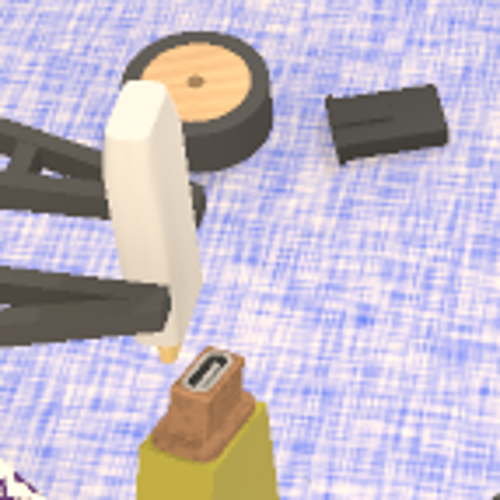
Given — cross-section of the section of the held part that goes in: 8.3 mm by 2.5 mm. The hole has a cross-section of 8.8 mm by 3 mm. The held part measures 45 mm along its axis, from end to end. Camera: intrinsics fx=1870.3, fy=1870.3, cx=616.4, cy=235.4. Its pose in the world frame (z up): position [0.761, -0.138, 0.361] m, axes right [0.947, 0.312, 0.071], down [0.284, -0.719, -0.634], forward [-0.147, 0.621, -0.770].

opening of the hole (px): [207, 371]
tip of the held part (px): [174, 342]
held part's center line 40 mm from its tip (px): [140, 136]
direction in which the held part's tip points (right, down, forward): [-0.06, 0.69, 0.72]
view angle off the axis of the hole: 53°
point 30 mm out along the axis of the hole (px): [219, 193]
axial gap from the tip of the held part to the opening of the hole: 3 mm
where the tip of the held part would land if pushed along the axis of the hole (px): [173, 361]
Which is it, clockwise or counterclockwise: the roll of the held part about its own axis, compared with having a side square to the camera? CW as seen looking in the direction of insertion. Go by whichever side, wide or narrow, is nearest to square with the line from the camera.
clockwise
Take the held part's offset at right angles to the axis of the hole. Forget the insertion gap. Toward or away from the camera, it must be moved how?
Toward the camera
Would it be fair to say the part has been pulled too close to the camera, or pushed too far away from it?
pushed
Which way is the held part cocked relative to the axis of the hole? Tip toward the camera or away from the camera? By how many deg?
away, 13°
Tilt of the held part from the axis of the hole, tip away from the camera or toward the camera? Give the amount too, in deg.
away, 13°
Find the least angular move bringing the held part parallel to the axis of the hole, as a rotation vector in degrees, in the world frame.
[-15, 2, -1]
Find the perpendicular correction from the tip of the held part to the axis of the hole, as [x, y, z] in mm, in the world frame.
[5.2, 0.3, -0.1]
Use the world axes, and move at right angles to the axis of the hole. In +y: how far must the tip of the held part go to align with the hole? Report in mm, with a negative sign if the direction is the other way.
0
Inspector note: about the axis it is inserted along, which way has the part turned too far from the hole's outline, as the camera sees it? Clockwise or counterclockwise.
counterclockwise
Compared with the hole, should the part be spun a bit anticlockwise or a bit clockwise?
clockwise
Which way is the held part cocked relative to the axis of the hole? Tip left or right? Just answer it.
right
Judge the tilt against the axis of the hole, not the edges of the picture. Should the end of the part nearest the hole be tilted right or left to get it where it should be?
left
